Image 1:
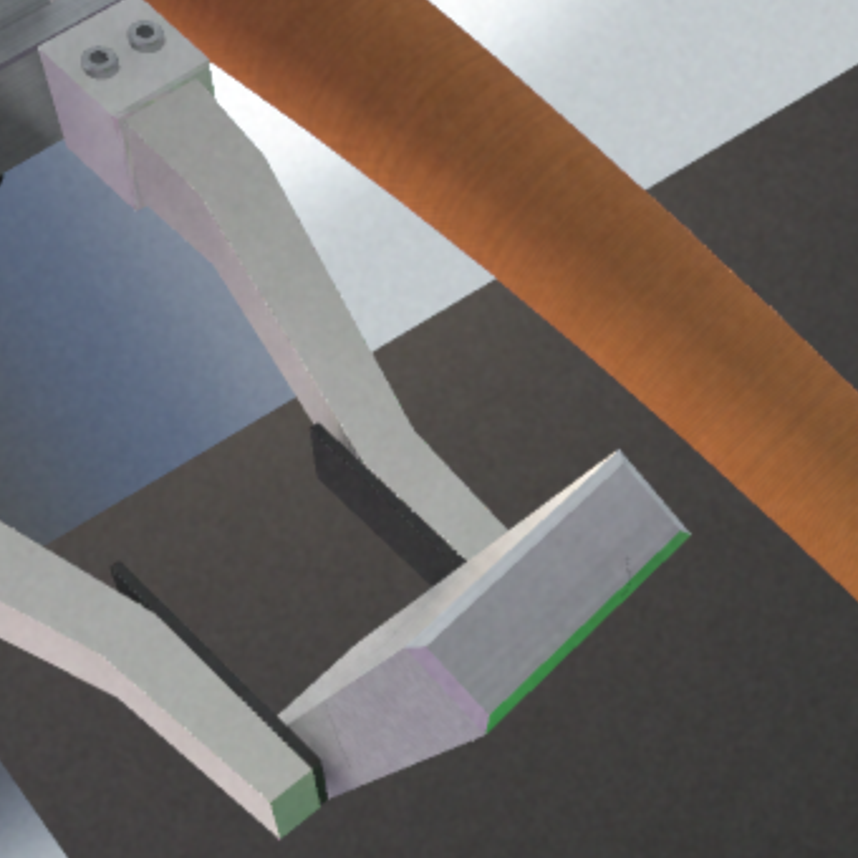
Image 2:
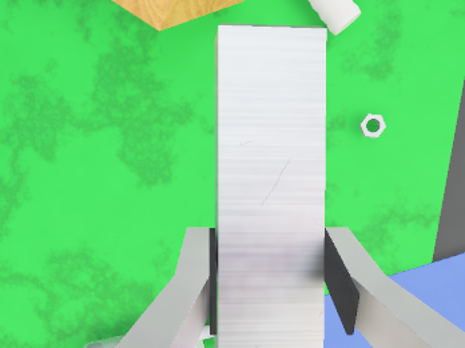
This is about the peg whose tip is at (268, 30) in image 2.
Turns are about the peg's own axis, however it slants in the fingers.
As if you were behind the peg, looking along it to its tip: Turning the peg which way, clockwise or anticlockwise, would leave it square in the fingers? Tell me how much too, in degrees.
Anticlockwise, 5°
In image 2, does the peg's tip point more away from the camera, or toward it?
Away
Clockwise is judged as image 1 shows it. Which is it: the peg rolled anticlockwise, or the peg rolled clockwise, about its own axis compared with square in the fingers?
Anticlockwise
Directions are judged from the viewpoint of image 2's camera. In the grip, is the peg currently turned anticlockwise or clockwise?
Clockwise
